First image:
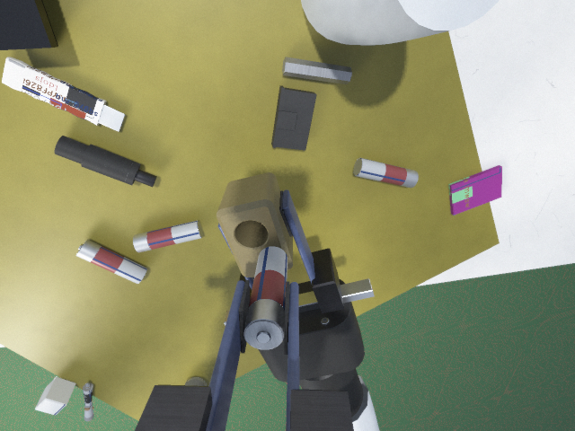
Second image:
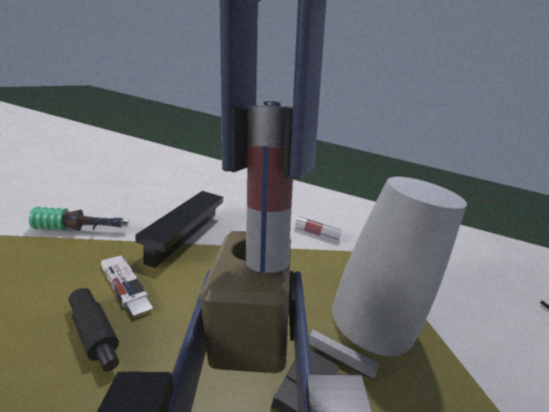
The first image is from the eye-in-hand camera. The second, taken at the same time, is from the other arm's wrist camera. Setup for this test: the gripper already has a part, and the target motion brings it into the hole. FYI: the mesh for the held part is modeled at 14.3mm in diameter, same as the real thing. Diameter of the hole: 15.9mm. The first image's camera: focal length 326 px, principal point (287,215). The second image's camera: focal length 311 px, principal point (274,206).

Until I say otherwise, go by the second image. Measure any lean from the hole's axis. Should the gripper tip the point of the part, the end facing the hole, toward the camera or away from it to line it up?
Away from it
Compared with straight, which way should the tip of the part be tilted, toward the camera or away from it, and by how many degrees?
Away from the camera, 7°
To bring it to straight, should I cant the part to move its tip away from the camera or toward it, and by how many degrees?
Tip away from the camera, 7°
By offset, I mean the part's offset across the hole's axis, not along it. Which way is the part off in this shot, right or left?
It's off to the right.
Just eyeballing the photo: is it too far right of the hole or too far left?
It's too far right.
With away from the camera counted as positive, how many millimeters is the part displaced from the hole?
-15 mm
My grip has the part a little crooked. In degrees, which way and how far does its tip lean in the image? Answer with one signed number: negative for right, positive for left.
2°
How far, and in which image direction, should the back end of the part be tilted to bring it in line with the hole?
2° to the left
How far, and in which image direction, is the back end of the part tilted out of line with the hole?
2° to the right
